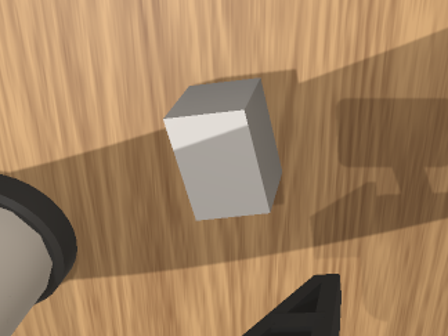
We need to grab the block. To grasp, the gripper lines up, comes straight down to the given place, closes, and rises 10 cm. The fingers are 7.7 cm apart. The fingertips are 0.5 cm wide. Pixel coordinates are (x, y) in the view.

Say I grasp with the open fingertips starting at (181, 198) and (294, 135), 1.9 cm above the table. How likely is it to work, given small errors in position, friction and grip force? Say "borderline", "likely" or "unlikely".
likely
